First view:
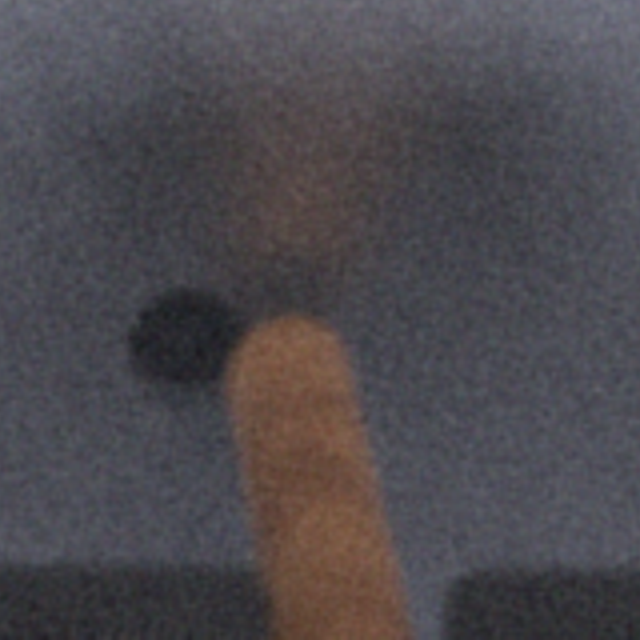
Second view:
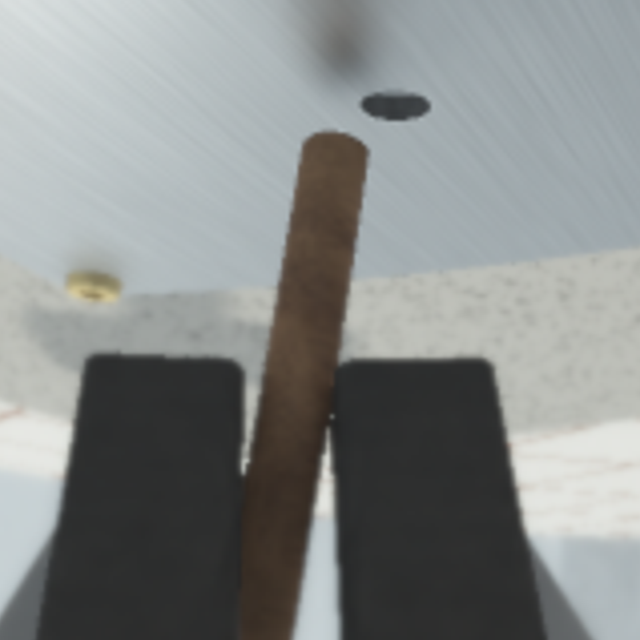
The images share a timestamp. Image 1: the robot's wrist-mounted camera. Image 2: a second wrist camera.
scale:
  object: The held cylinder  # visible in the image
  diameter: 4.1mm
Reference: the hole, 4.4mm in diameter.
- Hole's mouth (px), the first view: (186, 349)
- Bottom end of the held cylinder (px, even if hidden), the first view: (287, 369)
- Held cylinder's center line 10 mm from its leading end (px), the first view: (319, 532)
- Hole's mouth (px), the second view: (395, 106)
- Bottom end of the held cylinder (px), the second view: (336, 143)
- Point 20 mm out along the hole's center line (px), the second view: (383, 426)
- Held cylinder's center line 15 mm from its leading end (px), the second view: (299, 378)
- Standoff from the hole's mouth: 2.5 mm
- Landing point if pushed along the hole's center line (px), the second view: (338, 105)
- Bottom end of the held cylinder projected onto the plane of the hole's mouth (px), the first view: (286, 335)

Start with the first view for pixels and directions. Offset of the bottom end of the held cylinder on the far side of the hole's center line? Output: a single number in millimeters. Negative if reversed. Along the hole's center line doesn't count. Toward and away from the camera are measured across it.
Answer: -0.4

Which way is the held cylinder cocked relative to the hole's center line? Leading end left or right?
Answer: Left

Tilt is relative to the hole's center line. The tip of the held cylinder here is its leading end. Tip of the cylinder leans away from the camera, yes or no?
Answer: No

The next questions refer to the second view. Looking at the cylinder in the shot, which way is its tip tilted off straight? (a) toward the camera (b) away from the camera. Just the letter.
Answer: b

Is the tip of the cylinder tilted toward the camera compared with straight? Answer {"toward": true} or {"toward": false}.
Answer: {"toward": false}

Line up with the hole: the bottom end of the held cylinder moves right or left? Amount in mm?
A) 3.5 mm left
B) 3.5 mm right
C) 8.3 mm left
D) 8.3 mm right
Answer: B
